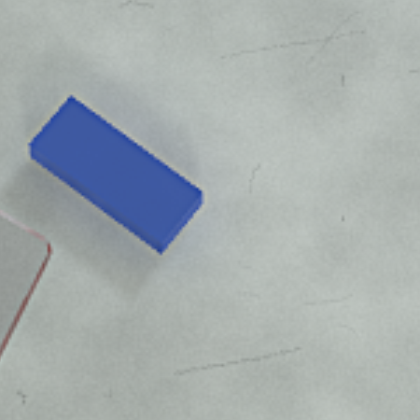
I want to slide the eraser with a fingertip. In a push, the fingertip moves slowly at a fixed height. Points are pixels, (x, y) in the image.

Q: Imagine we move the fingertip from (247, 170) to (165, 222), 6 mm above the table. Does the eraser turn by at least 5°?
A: Yes
